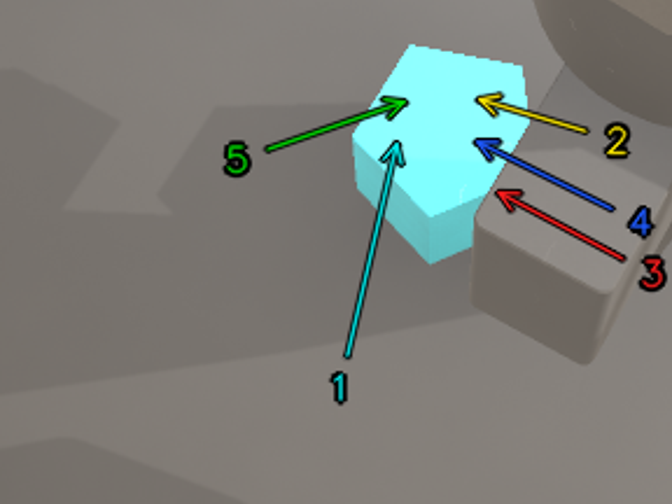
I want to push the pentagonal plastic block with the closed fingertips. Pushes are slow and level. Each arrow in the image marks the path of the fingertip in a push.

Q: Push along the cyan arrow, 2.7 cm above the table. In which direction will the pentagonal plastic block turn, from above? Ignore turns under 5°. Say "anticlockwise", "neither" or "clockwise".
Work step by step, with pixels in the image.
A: The push goes from [347, 356] to [396, 143].
In the image, it goes mostly up.
The center of mass is at [449, 153]. Projected to the push's height, it's at [449, 138].
The push's line passes left of the center of mass.
Pushing up, left of the center of mass, turns it clockwise.
Answer: clockwise
